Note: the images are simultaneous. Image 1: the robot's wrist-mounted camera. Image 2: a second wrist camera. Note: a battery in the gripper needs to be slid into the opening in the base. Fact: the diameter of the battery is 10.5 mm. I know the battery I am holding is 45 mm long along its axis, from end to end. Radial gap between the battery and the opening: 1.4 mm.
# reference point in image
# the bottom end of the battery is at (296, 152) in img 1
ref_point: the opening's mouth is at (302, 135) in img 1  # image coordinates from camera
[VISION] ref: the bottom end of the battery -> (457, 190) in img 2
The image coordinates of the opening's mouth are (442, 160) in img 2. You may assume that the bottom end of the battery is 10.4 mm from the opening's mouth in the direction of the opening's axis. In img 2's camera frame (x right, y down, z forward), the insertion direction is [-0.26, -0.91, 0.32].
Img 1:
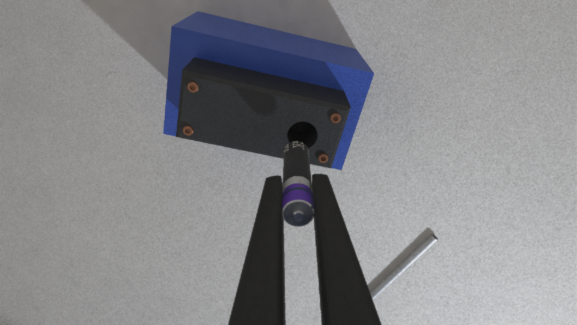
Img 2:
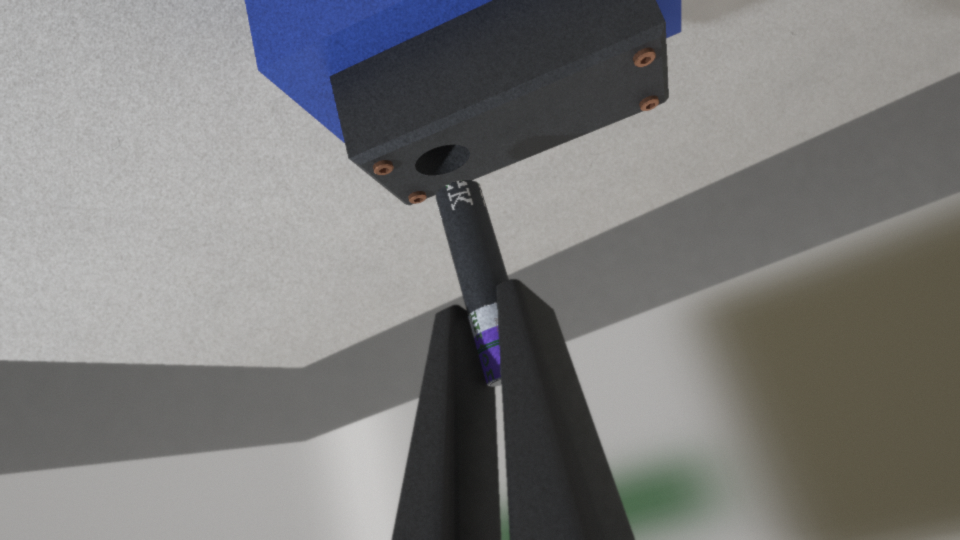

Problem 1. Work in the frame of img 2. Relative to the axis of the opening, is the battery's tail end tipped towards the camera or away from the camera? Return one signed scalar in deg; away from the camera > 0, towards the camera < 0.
0

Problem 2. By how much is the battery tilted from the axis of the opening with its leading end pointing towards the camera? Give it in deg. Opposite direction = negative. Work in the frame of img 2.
0

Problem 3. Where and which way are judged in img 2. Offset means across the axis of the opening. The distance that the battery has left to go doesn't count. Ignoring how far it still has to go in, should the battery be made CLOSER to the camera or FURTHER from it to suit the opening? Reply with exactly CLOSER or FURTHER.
FURTHER

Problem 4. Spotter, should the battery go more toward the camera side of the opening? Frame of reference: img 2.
No
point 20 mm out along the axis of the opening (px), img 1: (303, 156)
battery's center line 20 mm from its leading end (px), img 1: (296, 176)
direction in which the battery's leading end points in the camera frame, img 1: [0.00, -0.47, 0.88]
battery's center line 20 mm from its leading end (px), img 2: (481, 271)
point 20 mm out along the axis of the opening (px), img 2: (464, 236)
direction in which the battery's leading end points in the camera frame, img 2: [-0.26, -0.91, 0.32]
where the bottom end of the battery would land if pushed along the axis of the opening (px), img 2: (446, 151)
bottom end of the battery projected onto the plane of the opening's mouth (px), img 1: (295, 141)
